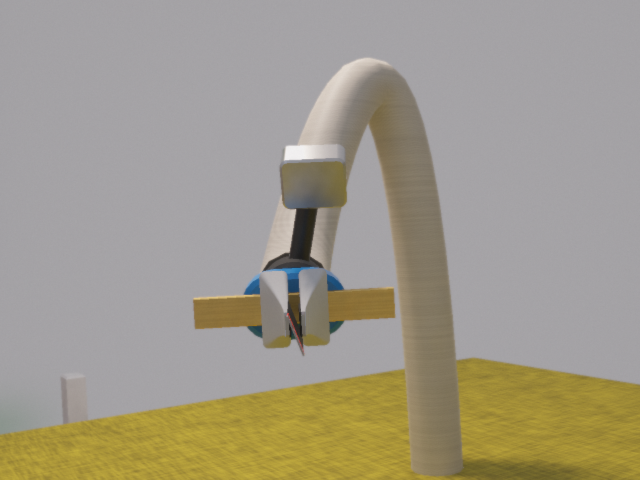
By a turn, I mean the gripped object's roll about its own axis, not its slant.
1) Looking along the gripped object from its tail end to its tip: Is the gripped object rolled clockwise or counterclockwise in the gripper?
clockwise
